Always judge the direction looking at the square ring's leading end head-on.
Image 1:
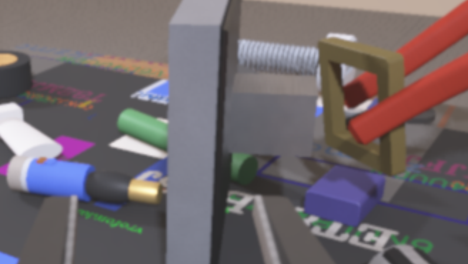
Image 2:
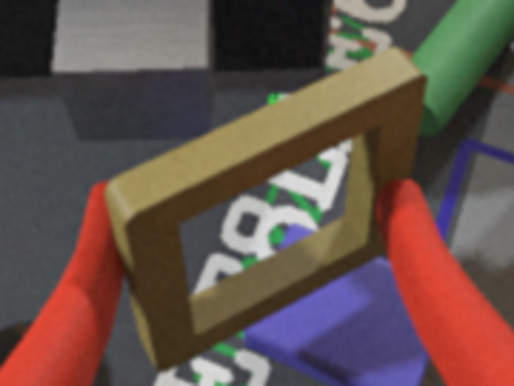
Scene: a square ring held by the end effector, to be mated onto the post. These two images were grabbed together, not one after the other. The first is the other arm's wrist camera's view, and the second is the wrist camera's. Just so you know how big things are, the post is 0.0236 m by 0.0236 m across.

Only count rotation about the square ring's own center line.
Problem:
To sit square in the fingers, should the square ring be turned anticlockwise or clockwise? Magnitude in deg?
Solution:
anticlockwise, 3°
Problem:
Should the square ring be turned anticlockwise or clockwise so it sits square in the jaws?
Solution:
anticlockwise
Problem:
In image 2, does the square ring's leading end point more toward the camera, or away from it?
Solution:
away
